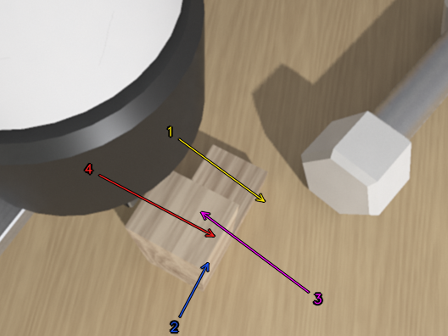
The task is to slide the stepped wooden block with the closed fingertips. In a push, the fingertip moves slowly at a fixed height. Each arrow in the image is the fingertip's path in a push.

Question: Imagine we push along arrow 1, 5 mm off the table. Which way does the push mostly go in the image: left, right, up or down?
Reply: right

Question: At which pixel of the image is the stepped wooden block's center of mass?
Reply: (195, 226)

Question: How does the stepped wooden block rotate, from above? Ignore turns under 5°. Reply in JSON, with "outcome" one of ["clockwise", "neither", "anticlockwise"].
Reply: {"outcome": "clockwise"}
